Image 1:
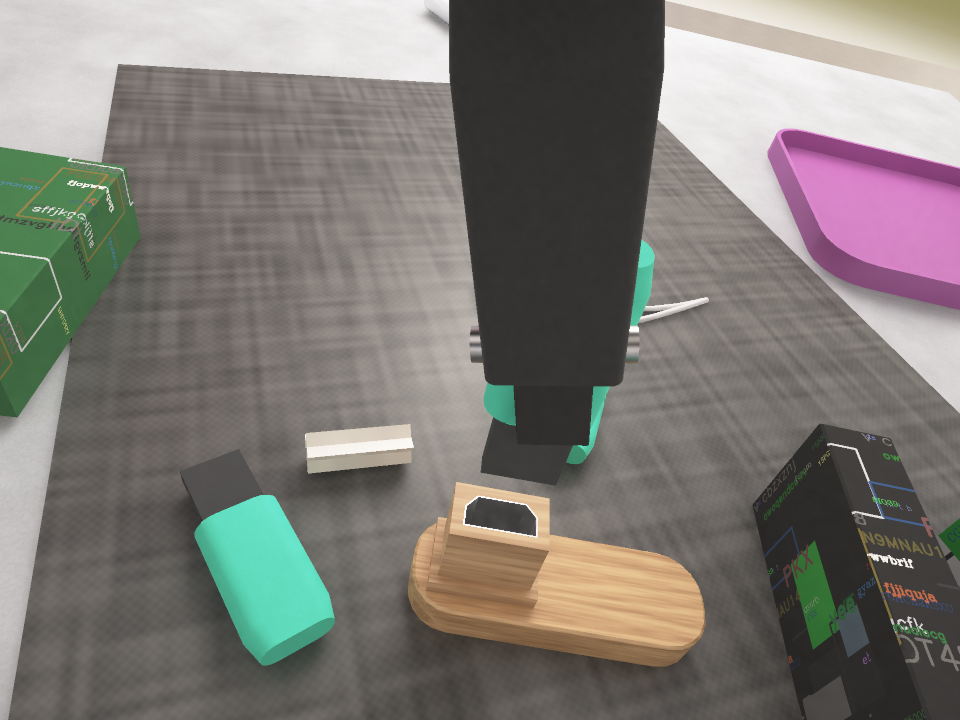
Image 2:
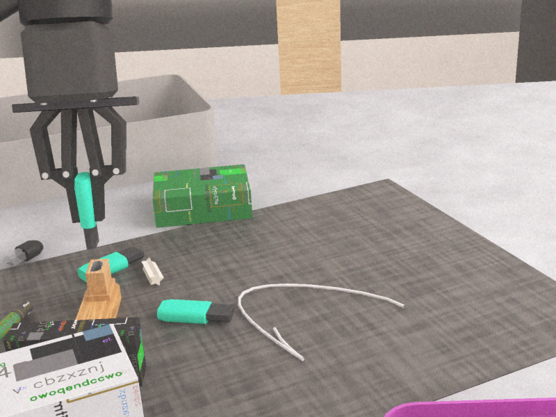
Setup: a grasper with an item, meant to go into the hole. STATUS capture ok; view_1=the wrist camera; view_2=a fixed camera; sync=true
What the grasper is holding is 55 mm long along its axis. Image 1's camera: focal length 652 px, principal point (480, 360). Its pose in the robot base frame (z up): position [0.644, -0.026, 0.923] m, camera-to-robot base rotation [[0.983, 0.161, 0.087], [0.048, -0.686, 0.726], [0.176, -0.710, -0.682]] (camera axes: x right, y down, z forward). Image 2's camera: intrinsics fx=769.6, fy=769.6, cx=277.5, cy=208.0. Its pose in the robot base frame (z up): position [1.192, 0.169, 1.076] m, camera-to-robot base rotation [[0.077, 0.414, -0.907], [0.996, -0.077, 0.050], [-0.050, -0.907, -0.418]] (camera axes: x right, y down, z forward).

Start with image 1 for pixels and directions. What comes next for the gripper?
It's lined up and straight, so slide it straight in.
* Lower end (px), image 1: (518, 466)
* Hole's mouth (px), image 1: (501, 515)
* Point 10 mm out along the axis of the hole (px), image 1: (510, 490)
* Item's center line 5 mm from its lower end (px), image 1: (523, 451)
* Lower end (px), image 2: (93, 244)
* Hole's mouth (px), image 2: (97, 266)
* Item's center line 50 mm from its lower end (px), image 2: (83, 182)
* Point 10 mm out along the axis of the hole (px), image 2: (95, 254)
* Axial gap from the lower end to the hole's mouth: 18.6 mm
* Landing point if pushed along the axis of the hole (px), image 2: (97, 266)
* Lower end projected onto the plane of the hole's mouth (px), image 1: (500, 515)
